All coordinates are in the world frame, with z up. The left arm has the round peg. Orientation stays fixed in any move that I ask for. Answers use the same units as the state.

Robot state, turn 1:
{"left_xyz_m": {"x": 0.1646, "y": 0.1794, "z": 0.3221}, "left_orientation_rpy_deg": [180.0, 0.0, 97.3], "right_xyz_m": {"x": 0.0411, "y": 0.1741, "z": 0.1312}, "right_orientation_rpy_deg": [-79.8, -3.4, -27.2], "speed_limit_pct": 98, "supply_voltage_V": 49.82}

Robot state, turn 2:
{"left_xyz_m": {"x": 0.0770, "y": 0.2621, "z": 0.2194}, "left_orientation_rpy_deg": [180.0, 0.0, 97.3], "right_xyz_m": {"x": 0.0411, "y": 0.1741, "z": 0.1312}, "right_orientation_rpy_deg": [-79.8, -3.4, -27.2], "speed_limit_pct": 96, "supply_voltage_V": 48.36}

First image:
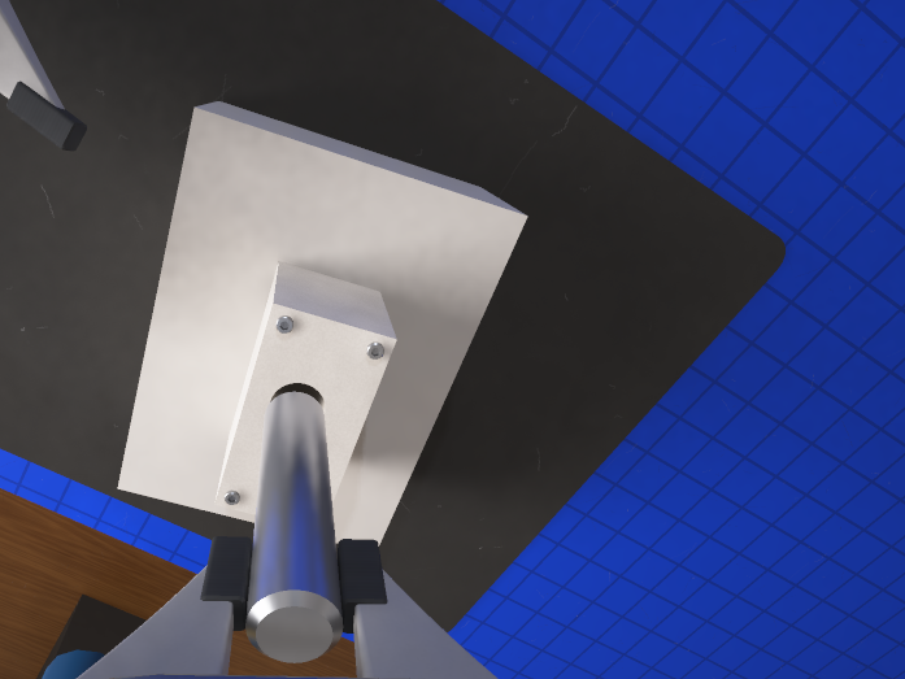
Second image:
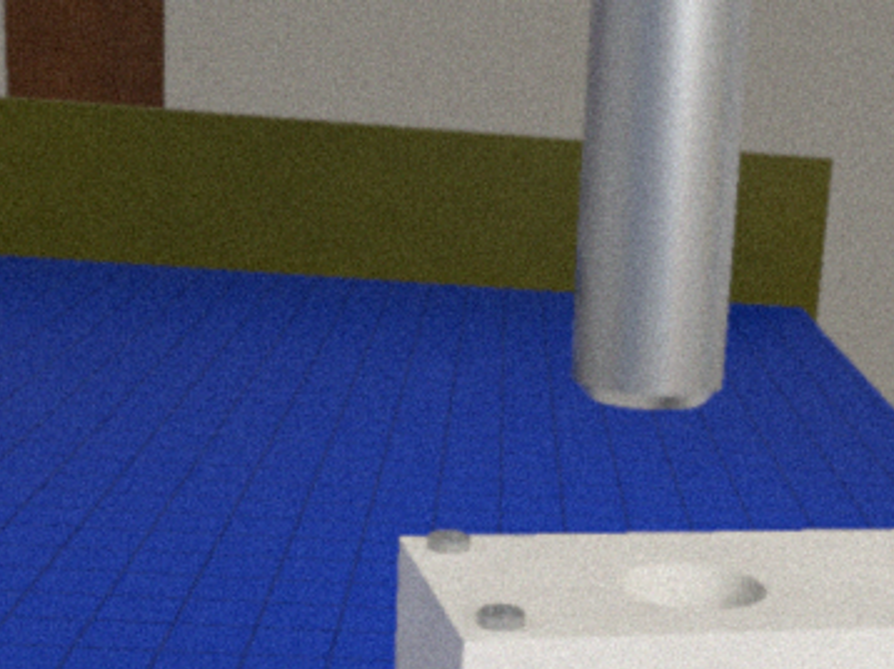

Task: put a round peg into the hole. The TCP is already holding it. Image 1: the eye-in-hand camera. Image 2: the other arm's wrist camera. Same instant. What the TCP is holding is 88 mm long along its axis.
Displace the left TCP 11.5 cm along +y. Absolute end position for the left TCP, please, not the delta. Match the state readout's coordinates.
{"x": 0.0770, "y": 0.3771, "z": 0.2194}
